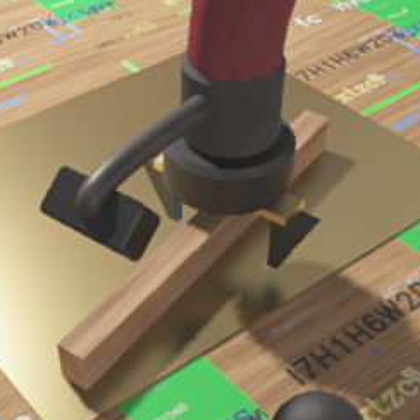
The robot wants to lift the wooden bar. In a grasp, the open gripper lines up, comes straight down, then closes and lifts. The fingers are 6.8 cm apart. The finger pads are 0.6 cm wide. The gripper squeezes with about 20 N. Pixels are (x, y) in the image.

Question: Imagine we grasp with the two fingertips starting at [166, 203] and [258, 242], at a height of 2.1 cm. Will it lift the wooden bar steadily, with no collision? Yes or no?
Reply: Yes
